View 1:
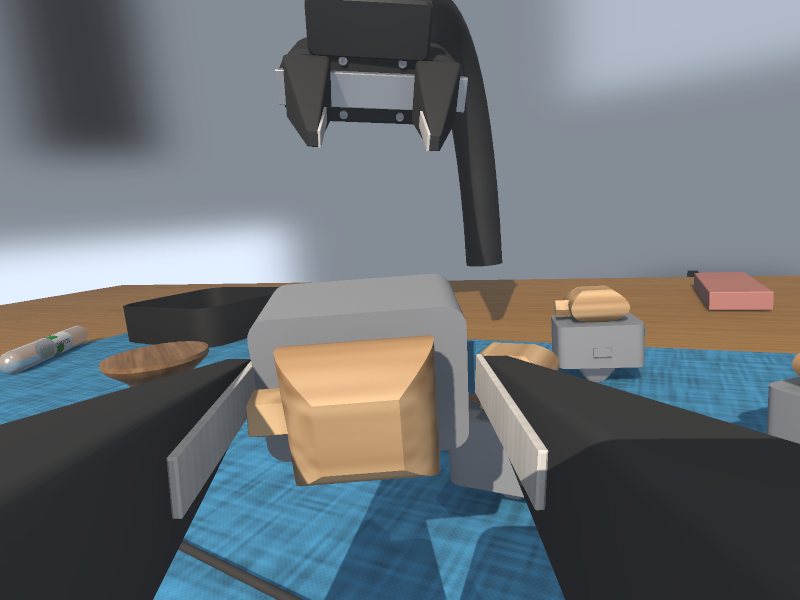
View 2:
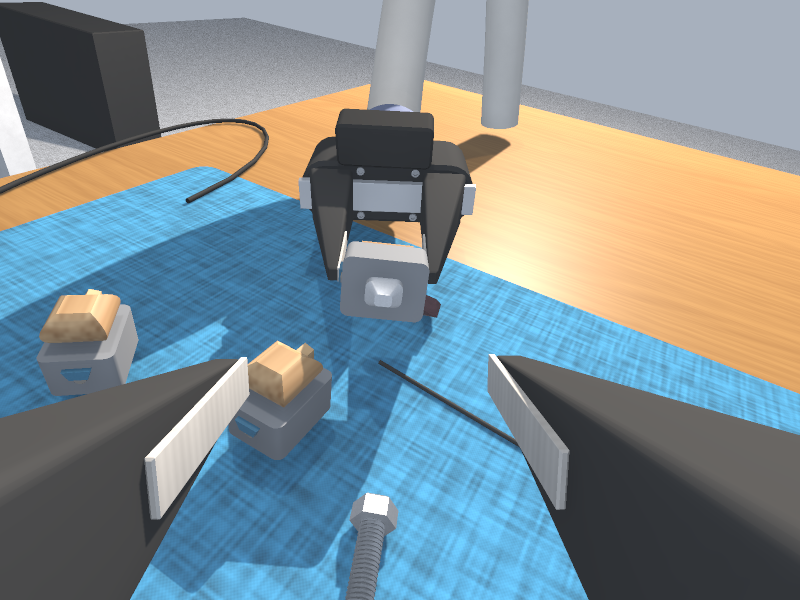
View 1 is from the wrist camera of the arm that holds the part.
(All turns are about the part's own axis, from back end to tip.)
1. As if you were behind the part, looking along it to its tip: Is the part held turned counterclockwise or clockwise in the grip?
Counterclockwise

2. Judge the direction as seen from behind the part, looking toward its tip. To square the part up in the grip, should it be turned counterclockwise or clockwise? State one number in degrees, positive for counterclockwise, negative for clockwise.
-4

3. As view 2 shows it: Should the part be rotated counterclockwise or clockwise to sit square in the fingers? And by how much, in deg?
Counterclockwise, 4°

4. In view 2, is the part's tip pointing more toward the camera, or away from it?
Toward
